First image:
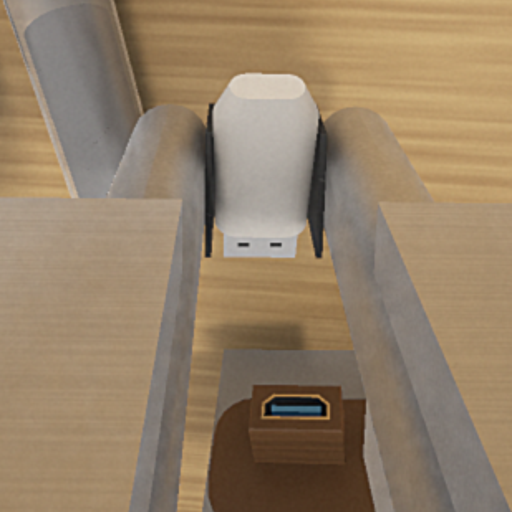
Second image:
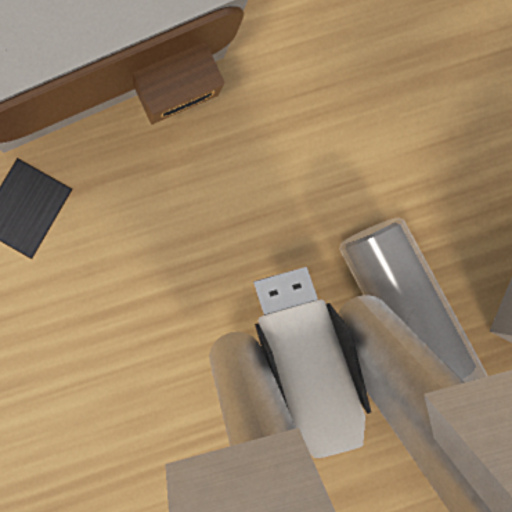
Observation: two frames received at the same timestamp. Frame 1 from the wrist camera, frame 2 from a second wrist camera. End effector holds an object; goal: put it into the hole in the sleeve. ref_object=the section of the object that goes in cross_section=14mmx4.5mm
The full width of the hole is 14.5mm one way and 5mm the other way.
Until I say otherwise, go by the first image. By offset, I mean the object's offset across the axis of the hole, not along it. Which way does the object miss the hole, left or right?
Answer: left
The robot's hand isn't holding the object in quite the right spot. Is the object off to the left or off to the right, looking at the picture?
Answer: It's off to the left.
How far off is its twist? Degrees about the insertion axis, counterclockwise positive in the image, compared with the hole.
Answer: +5
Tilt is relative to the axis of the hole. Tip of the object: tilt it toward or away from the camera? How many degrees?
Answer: Toward, 11°
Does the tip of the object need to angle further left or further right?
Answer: Further right
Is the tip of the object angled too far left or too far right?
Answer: Too far left
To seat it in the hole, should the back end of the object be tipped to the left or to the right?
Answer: left
